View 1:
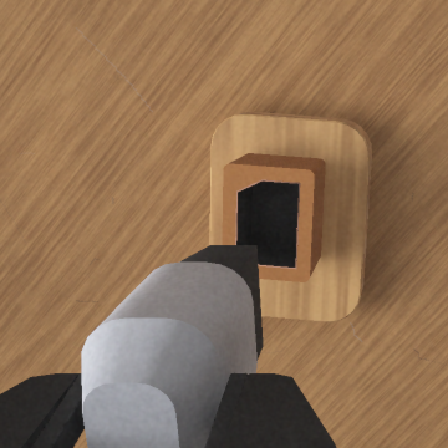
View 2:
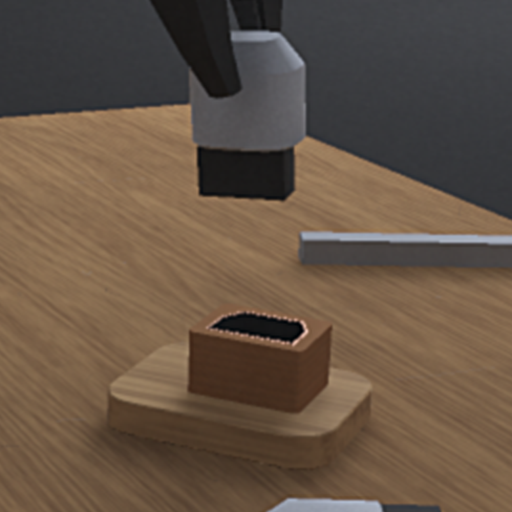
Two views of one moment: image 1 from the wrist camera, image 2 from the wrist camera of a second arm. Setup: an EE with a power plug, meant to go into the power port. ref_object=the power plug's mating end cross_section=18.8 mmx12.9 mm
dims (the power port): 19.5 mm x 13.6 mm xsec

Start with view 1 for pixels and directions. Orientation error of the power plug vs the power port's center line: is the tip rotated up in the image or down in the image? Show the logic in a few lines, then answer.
Tip at (222, 296)
30 mm back along its center line: (143, 420)
If it were straight, that would be at (130, 404)
The difference has a component of 16.2 px down in the image
At about 7.81 px/mm, that's 16.2 / 7.81 = 2.1 mm
Its rear end leans asin(2.1 / 30) = 4° that way, so its tip points up in the image
Final answer: up

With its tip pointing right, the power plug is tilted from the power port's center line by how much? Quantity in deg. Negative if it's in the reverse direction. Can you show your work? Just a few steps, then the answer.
Tip at (222, 296)
30 mm back along its center line: (143, 420)
If it were straight, that would be at (130, 404)
The difference has a component of 11.0 px right
At about 8.4 px/mm, that's 11.0 / 8.4 = 1.3 mm
Its rear end leans asin(1.3 / 30) = 2° that way, so its tip points left
Final answer: -2

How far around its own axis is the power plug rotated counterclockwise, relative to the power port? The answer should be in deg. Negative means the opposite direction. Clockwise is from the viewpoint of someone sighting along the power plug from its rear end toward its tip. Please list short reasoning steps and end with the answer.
Across its tip, its midline runs from (185, 296) to (260, 296)
Matched to the power port, that would run from (184, 293) to (260, 298)
So it's rolled about 4° counterclockwise
Final answer: 4

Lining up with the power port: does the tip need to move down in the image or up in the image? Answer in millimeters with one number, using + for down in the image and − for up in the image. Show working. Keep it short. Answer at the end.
Tip at (222, 296), power port at (267, 223)
Gap along the axis ≈ 30.3 mm
Pushed straight in, it lands at (271, 239)
Its miss has a component of 15.3 px down in the image
Scale that way ≈ 4.29 px/mm
Offset = 15.3 / 4.29 = 3.6 mm
Final answer: -3.6

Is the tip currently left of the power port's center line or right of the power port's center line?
right

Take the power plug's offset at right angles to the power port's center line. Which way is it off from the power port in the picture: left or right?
Right
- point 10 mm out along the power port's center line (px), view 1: (253, 238)
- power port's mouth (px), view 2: (261, 326)
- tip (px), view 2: (251, 190)
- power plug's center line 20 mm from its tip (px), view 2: (247, 97)
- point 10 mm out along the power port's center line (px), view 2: (263, 282)
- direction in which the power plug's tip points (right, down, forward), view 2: [0.03, 0.94, 0.33]
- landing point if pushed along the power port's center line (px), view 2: (245, 325)

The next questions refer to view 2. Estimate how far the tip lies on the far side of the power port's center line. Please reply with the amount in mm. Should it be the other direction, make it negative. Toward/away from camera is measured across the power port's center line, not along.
0.4
